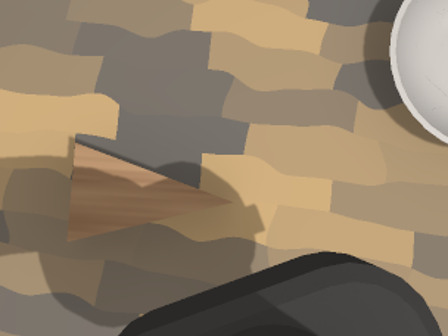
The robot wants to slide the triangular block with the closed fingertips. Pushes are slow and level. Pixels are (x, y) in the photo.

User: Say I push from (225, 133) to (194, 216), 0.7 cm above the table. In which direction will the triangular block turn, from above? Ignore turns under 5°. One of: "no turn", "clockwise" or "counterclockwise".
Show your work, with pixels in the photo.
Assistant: In the photo, it goes mostly down.
The center of mass is at (128, 195).
The push's line passes right of the center of mass.
Pushing down, right of the center of mass, turns it clockwise.
Answer: clockwise
